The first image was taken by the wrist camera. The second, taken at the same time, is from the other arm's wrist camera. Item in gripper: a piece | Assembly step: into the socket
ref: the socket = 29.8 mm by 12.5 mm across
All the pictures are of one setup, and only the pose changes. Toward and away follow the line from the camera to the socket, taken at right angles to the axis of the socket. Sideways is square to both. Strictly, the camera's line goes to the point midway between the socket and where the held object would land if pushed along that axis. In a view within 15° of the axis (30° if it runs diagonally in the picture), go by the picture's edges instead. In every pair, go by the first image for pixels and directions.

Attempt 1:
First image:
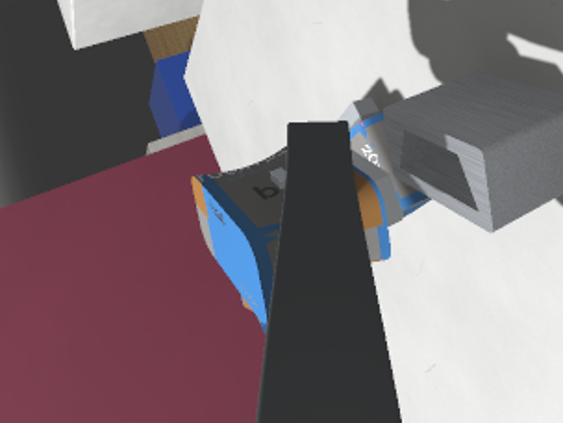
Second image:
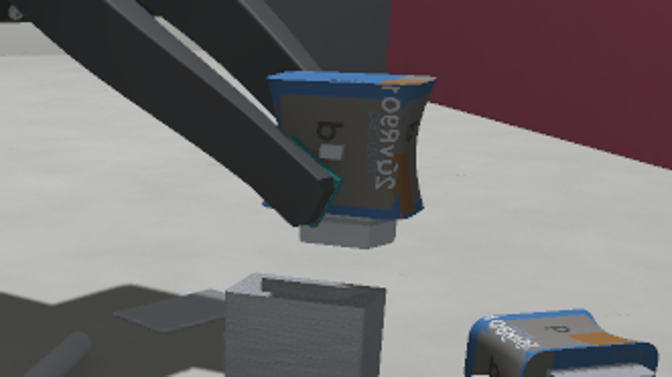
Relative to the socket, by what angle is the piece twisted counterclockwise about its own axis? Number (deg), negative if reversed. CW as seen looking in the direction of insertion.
-2.2
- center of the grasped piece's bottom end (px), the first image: (371, 177)
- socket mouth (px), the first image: (432, 164)

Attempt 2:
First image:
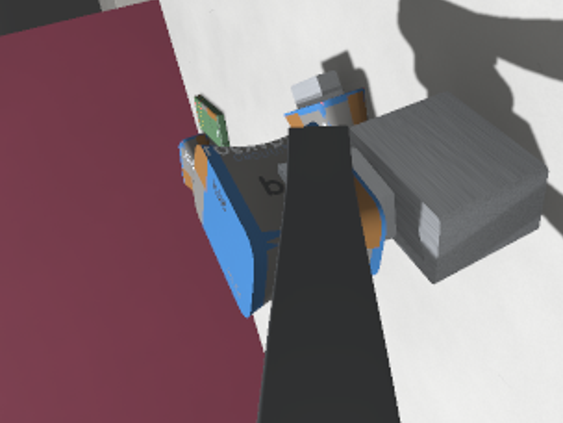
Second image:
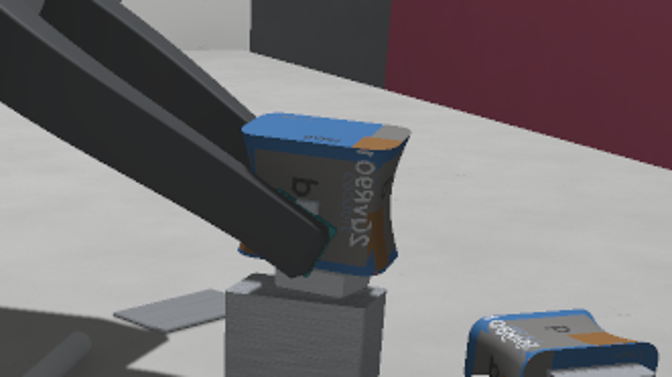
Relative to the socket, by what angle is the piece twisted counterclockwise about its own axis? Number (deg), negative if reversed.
-1.0
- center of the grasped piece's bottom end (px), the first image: (371, 184)
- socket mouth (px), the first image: (387, 200)
